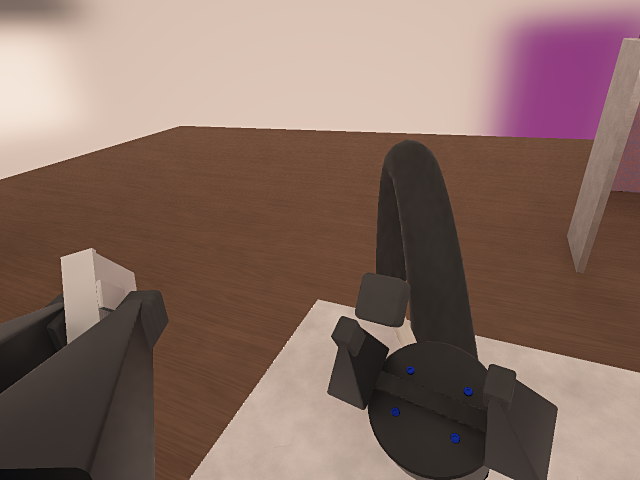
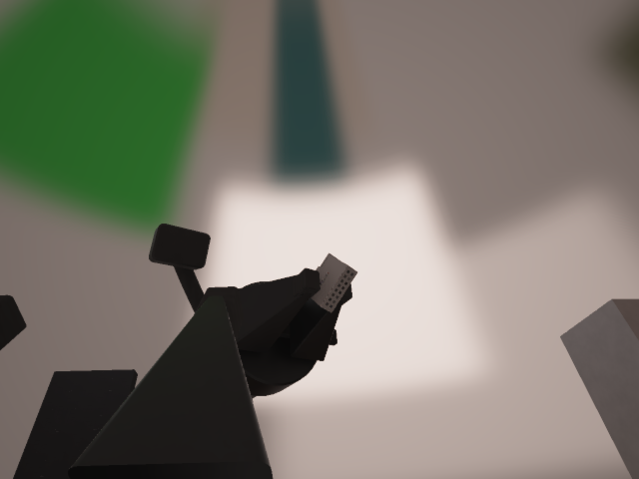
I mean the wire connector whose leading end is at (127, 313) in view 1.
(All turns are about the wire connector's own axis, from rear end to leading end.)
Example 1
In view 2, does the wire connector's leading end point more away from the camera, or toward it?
toward
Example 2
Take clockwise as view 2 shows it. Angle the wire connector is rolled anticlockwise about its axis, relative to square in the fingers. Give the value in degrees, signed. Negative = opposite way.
-16.1
